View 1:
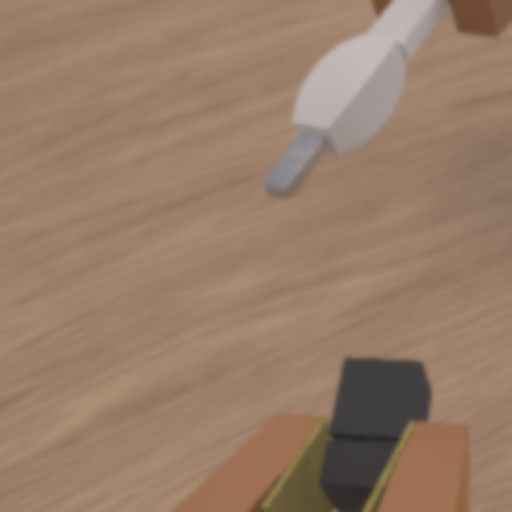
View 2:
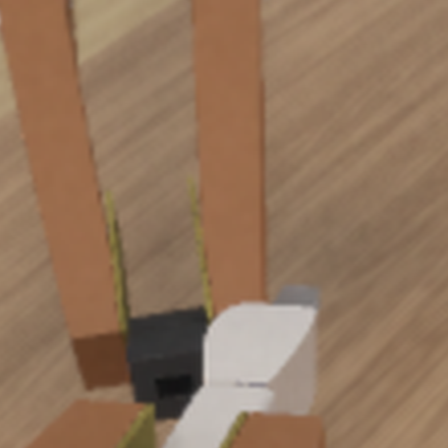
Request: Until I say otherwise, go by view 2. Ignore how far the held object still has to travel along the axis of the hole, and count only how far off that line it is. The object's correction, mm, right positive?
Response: -22.9 mm

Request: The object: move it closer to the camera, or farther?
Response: Farther

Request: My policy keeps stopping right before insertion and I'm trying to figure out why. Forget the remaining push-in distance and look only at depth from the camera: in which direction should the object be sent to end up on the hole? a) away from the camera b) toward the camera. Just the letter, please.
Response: a

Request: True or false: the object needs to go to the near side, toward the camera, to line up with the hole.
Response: False

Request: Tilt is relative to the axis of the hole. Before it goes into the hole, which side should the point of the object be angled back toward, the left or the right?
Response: It should be angled back toward the left.

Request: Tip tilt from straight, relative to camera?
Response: 2° toward the camera.

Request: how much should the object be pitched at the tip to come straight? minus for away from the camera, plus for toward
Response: -2°

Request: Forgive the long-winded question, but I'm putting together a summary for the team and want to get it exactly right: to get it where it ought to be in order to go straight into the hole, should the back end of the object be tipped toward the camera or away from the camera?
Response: Toward
